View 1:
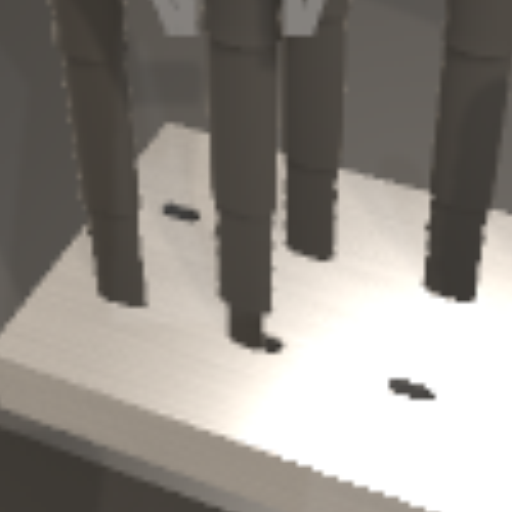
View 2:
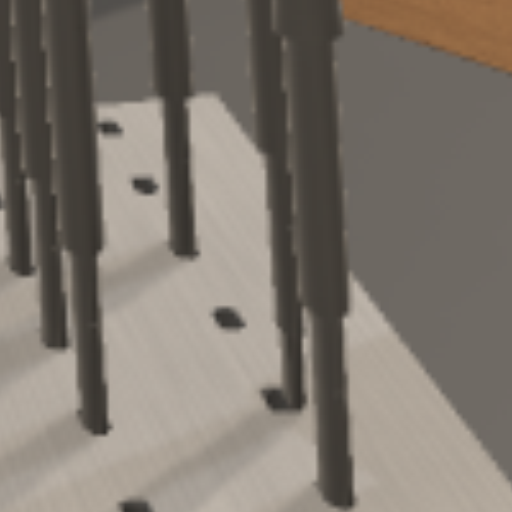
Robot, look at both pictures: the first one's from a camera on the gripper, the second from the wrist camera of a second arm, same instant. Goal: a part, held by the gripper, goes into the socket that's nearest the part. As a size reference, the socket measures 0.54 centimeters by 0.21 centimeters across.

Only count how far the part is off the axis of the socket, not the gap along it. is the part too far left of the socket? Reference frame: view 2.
no

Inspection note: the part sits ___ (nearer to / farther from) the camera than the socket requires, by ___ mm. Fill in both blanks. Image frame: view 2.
Nearer to, 1 mm

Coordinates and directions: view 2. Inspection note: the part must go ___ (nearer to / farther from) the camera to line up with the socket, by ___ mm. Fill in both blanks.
Farther from, 1 mm

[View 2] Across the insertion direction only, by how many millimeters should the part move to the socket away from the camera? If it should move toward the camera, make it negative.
+1 mm
